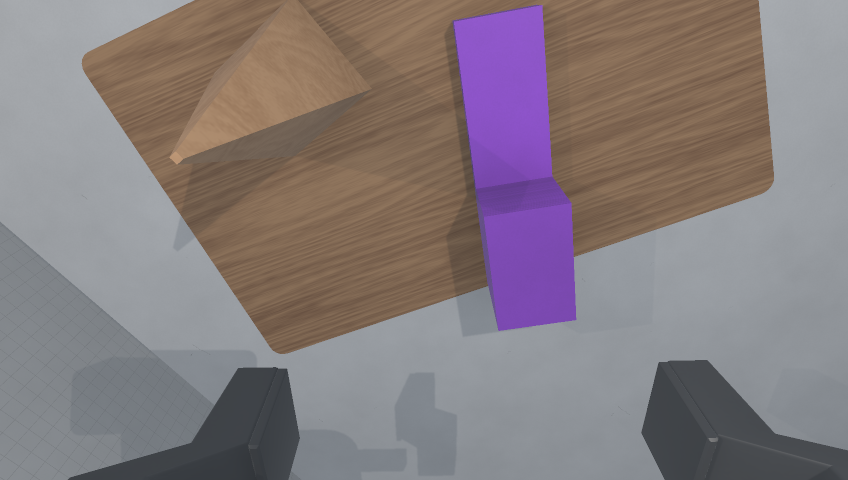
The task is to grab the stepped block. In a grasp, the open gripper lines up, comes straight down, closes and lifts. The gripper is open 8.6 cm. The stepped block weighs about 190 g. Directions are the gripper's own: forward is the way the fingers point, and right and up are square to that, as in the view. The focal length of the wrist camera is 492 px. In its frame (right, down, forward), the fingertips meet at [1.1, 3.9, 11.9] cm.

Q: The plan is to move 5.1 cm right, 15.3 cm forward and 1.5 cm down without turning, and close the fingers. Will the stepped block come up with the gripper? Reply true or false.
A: true

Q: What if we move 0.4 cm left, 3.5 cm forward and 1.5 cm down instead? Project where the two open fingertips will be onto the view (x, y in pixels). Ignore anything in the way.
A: [313, 357] and [582, 352]

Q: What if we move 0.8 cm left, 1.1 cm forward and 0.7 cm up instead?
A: [269, 353] and [603, 347]

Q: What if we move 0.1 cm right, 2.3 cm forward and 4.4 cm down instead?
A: [330, 453] and [595, 449]

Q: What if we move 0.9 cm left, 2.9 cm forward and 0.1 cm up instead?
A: [287, 329] and [579, 324]
